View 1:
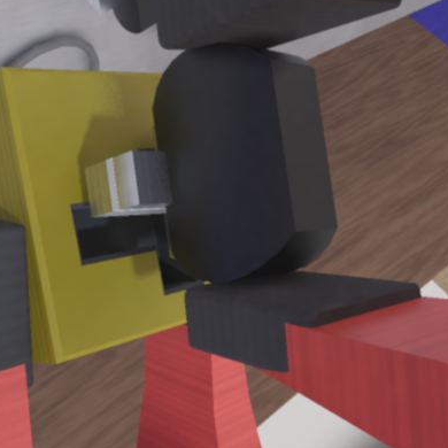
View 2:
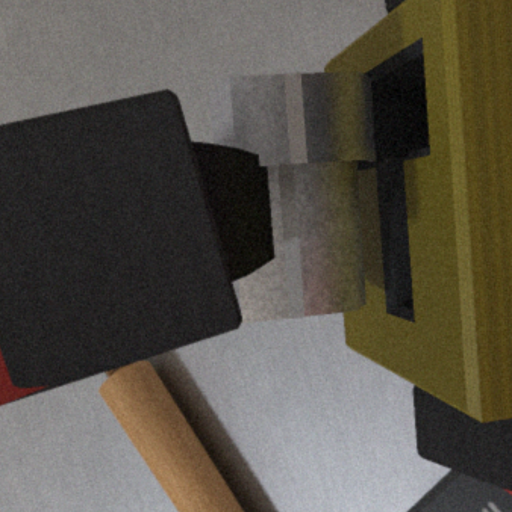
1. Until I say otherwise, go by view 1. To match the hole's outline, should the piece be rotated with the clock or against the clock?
against
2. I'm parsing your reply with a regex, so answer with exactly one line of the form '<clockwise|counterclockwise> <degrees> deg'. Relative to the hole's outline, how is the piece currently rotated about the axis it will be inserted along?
clockwise 4 deg
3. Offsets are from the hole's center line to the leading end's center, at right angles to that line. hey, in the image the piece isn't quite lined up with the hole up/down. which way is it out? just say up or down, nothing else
up
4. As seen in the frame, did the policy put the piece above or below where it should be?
Above
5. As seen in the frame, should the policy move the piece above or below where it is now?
Below
